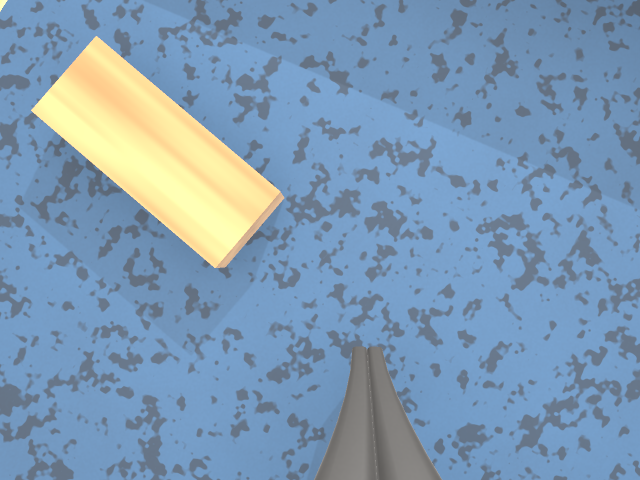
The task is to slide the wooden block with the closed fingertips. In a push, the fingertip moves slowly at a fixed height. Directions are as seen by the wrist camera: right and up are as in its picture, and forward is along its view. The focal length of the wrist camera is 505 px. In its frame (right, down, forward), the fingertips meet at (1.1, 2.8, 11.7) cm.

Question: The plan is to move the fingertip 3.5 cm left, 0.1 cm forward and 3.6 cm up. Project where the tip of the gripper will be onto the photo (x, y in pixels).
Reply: (215, 206)

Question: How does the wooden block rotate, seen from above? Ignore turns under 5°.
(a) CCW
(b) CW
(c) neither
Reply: c
